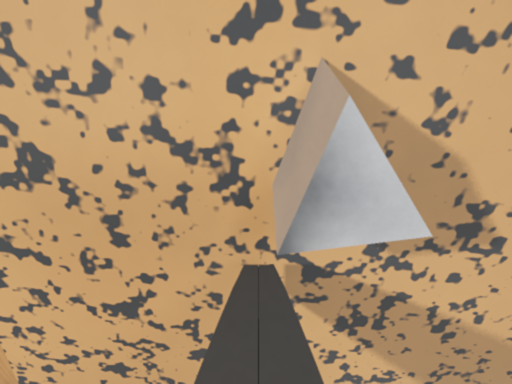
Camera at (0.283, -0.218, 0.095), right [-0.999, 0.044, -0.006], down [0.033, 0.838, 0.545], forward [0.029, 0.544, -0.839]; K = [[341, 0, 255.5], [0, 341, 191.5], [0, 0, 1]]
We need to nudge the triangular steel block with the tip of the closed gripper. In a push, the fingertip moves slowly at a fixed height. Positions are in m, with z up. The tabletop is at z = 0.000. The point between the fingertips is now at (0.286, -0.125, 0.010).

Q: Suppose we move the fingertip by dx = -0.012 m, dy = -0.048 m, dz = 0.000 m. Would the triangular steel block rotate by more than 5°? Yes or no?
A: Yes
